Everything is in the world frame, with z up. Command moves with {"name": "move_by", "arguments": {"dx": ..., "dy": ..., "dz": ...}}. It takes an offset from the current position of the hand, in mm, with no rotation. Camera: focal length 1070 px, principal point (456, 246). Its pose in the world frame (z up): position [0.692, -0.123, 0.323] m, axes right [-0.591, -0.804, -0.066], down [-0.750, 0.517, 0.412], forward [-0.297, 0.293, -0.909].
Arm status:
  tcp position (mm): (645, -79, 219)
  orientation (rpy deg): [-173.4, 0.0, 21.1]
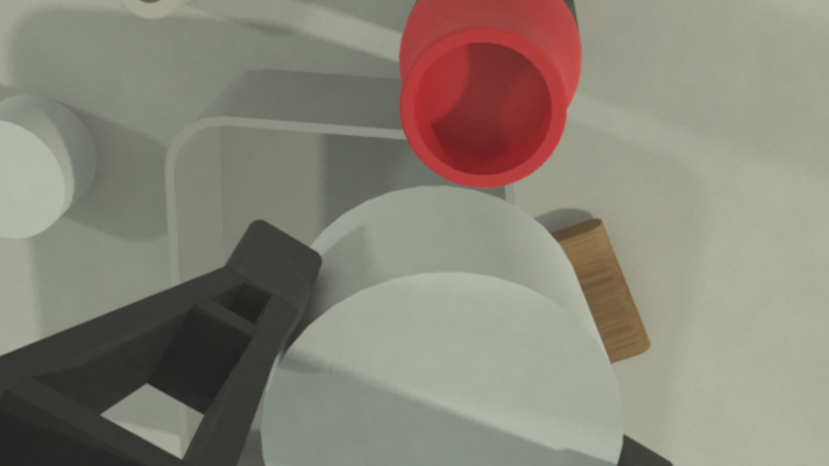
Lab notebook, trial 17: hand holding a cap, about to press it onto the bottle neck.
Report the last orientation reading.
[-173.4, 0.0, 21.1]

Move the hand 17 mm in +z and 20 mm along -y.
{"name": "move_by", "arguments": {"dx": 0, "dy": -20, "dz": 17}}
